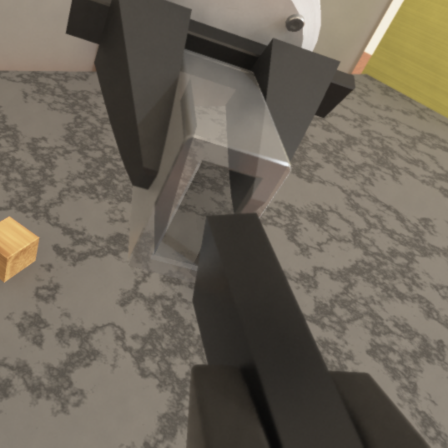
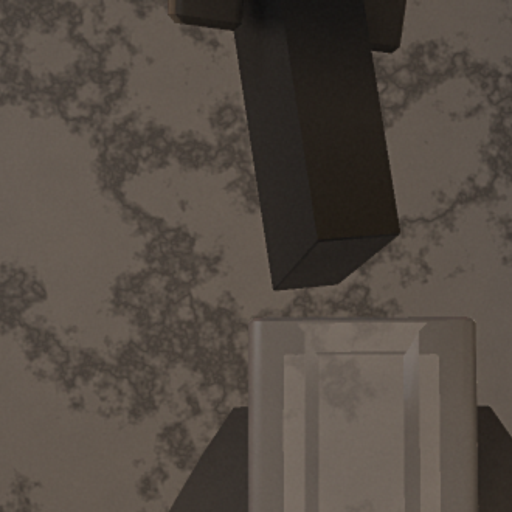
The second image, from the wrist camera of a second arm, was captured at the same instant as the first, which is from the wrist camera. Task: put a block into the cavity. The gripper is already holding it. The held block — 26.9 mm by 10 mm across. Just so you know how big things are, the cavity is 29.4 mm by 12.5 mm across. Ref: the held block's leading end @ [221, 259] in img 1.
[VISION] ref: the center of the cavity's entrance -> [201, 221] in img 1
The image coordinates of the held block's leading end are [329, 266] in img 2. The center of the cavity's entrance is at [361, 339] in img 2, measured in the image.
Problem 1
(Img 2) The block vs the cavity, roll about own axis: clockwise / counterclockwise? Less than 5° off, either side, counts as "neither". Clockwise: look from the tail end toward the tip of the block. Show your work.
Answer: Across its tip, its midline runs from [292, 269] to [366, 263]
Matched to the cavity, that would run from [291, 272] to [367, 260]
So it's rolled about 17° counterclockwise
=> Counterclockwise
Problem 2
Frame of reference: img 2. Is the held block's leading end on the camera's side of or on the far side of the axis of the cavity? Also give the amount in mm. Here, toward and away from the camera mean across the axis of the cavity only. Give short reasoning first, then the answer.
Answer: Img 2: tip at [329, 266], cavity at [361, 339]
Img 1: tip at [221, 259], cavity at [201, 221]
Let g be the gap along the axis, d the offset away from img 2's camera, and s the offset to the right in img 2
s ≈ -4.0 mm
In img 2 it looks 9.5 mm out along the axis: 0.99 g - 0.12 d = 9.5
In img 1 it looks 8.5 mm out along the axis: 0.67 g + 0.66 d - 0.34 s = 8.5
Solving: g = 9.7 mm, d = 1.0 mm
=> Far side, 1.0 mm
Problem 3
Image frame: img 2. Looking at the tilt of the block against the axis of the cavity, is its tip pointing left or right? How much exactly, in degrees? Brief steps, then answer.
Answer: Tip at [329, 266]
30 mm back along its center line: [295, 42]
If it were straight, that would be at [329, 40]
The difference has a component of 34.1 px left
At about 7.61 px/mm, that's 34.1 / 7.61 = 4.5 mm
Its tail end leans asin(4.5 / 30) = 9° that way, so its tip points right
=> Right, 9°
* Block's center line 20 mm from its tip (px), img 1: [248, 342]
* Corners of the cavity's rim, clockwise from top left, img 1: [202, 163], [257, 180], [201, 269], [154, 257]
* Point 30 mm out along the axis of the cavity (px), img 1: [215, 334]
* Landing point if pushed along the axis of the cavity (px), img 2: [330, 340]
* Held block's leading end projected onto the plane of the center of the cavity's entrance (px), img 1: [216, 228]
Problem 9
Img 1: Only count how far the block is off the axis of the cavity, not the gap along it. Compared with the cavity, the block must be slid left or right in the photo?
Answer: Left
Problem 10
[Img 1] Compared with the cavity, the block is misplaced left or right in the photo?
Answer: Right
